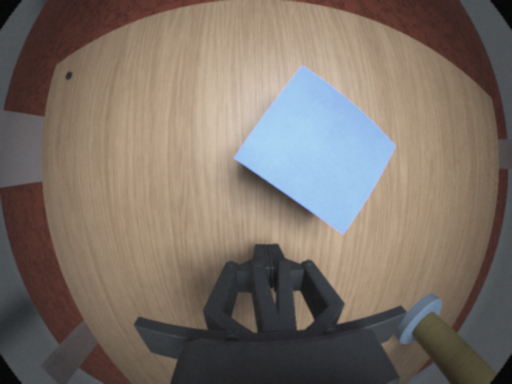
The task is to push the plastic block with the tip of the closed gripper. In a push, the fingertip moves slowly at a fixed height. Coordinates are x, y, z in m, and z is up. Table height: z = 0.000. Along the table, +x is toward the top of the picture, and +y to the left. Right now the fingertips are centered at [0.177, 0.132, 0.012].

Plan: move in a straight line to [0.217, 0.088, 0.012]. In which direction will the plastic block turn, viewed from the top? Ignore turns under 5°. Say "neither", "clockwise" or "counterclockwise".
counterclockwise
